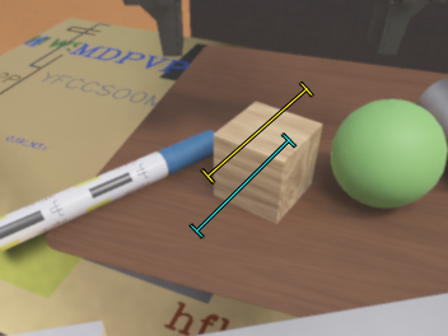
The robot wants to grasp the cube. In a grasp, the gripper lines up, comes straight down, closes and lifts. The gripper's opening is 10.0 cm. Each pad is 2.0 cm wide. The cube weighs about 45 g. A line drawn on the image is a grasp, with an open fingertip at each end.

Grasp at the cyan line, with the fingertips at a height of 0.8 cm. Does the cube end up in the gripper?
Yes
